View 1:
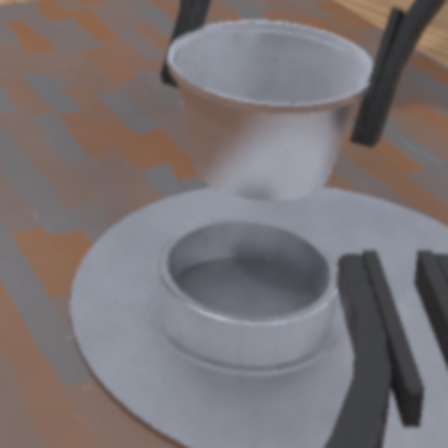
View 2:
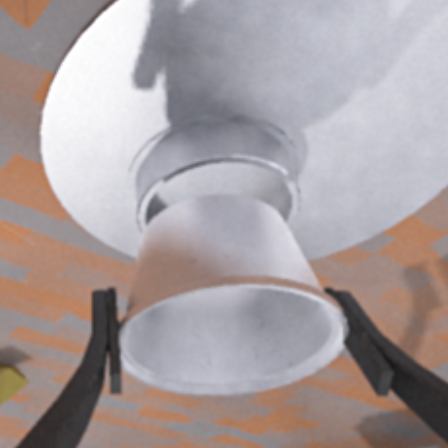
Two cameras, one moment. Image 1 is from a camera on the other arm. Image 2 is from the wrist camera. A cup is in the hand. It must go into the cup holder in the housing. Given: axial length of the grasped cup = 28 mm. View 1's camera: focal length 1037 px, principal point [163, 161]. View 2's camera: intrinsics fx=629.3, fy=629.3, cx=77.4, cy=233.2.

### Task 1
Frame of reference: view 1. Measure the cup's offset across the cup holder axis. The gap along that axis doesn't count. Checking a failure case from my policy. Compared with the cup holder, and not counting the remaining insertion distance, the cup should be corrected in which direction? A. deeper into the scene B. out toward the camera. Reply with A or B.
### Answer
B
